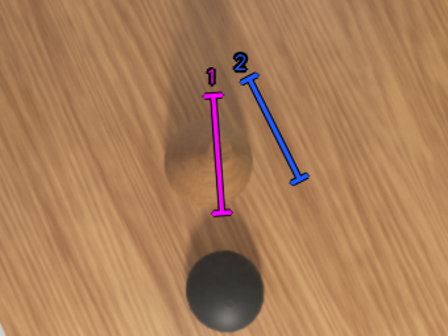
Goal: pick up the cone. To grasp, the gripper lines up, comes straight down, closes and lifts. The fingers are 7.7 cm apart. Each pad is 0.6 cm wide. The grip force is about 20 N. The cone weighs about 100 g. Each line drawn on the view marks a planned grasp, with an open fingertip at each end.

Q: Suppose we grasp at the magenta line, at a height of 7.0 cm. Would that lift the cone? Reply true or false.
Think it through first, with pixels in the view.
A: Open fingertips: (213, 95) and (221, 212)
Way in: clear.
The fingers overlap it by 1.7 cm from their tips.
Width at the pads: 2.6 cm
Once gripped, the pads press on it about 20° from head-on.
Weight: about 100 g
Center of mass: (211, 159), 0.0 cm horizontally from the middle of where it's gripped
The pads can hold that.
Answer: true
